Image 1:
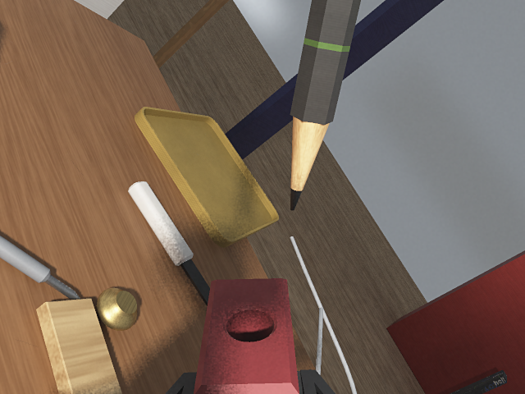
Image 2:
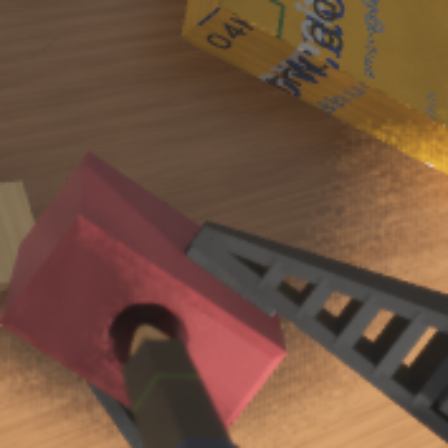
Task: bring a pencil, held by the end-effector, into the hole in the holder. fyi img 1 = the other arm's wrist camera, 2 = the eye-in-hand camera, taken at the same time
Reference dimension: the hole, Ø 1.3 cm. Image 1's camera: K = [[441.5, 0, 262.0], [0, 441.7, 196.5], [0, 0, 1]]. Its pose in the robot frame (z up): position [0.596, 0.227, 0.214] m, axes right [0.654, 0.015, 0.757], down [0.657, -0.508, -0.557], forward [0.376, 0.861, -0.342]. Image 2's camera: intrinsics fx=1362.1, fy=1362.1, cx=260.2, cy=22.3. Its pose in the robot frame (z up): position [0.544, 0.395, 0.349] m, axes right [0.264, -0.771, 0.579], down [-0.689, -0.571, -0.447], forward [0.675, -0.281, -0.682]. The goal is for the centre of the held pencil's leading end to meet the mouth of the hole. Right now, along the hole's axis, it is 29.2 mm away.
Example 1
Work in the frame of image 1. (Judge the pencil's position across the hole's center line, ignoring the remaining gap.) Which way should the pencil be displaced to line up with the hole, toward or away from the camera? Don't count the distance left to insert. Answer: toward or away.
toward

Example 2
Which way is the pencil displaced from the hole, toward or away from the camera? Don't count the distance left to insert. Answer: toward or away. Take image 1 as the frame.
away

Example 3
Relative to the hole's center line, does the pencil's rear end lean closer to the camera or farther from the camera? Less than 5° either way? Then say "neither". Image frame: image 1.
neither

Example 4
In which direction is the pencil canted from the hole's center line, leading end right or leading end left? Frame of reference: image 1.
left

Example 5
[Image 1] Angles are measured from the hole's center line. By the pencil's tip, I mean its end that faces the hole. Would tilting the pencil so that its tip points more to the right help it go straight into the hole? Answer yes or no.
yes

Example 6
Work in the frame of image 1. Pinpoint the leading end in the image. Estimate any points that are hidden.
(292, 209)

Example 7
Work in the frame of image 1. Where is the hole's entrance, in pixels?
(250, 322)

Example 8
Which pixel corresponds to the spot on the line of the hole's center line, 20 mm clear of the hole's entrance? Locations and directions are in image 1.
(247, 259)

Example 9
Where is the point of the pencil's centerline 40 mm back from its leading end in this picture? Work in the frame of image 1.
(325, 52)

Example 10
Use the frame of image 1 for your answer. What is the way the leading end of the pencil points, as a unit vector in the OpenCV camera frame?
[-0.16, 0.90, 0.41]

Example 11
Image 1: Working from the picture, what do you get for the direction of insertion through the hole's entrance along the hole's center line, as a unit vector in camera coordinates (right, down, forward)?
[0.02, 0.91, 0.41]

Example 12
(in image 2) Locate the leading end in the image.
(141, 325)

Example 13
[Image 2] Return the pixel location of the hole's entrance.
(145, 339)

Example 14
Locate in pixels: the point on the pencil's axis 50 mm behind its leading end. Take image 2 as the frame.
(185, 436)

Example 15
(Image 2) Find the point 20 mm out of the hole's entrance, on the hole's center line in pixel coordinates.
(145, 390)

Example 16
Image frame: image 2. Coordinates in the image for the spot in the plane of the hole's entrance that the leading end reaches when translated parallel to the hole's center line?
(142, 257)

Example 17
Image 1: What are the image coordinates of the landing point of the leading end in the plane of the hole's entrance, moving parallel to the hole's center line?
(291, 300)

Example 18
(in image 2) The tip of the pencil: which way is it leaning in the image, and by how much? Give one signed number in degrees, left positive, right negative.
6°

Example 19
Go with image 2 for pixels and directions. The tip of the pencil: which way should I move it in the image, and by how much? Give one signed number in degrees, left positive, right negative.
-6°
